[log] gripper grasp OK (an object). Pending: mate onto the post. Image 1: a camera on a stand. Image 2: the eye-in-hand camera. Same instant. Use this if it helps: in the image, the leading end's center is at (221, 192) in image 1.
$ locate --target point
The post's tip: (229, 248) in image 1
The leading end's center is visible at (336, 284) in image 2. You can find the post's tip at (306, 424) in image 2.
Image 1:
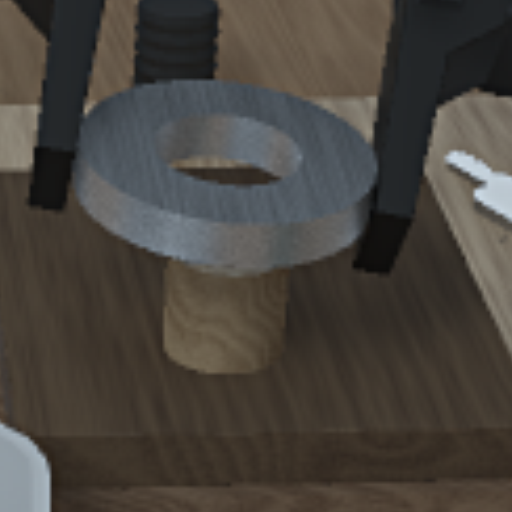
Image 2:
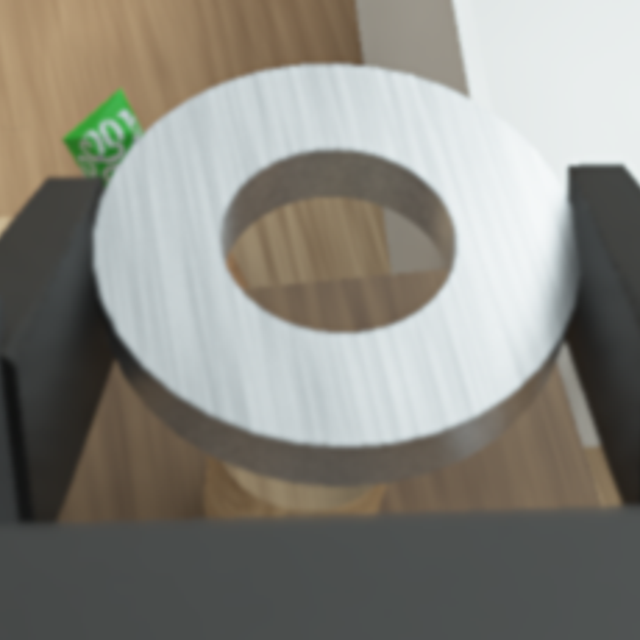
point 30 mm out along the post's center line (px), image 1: (240, 76)
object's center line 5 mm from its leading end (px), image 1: (225, 164)
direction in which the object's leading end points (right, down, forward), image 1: [-0.09, 0.80, 0.59]
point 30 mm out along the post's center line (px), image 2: (338, 266)
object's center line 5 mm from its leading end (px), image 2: (338, 254)
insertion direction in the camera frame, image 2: [-0.14, 0.55, 0.82]
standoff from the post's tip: 13.9 mm
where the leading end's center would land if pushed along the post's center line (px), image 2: (322, 354)
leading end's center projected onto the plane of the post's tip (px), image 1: (216, 271)
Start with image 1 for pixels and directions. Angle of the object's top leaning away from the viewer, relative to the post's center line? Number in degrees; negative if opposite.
-3.6
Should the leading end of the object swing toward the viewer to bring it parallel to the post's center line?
yes
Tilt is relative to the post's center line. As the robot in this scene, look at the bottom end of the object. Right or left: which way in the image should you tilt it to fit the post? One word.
right
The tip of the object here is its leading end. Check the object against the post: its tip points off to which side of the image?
Left
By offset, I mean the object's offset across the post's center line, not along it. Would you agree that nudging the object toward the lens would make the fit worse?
Yes
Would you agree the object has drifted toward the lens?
Yes
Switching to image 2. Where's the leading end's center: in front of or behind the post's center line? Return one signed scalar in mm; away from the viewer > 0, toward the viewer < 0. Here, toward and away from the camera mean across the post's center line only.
+8.9
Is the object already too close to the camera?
No
